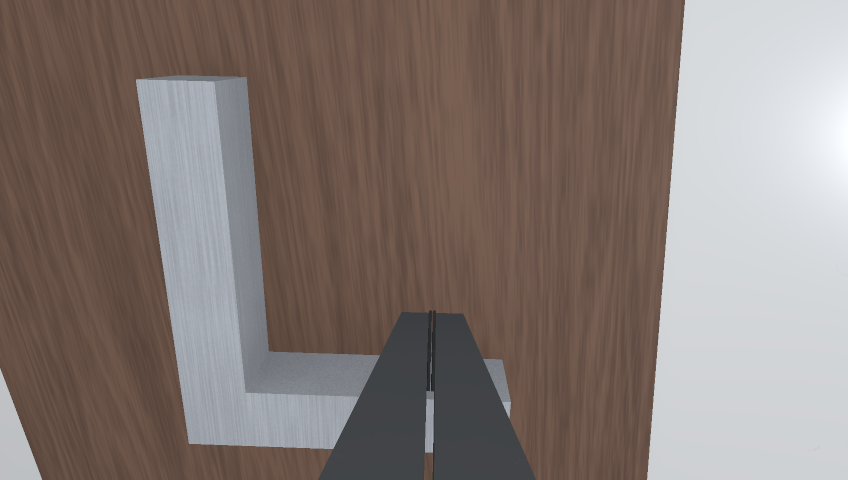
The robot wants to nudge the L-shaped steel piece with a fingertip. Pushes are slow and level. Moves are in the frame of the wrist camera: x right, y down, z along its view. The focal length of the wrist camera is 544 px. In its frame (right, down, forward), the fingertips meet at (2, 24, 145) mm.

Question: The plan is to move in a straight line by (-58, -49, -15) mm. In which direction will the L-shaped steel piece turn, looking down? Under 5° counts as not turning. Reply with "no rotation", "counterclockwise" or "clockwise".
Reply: counterclockwise
